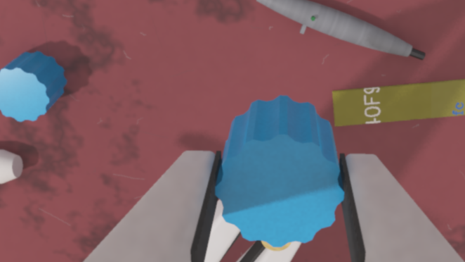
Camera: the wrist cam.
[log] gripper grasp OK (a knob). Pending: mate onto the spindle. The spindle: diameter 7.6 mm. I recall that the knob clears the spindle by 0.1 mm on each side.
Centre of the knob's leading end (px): [280, 146]
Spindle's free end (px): [276, 238]
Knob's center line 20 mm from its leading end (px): [280, 192]
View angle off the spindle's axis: 37°
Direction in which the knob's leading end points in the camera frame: [-0.03, -0.40, 0.91]
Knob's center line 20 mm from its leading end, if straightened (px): [280, 195]
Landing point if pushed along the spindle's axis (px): [280, 144]
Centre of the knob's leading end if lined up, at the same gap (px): [276, 241]

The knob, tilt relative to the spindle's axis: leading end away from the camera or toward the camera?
Away

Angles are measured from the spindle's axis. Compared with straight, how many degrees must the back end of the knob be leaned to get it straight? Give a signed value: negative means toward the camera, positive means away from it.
+2°

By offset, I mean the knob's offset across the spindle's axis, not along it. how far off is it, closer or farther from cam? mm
closer, 25.8 mm

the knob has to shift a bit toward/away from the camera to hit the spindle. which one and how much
away, 25.8 mm

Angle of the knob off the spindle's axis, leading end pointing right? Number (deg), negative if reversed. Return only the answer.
0
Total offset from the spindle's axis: 25.8 mm
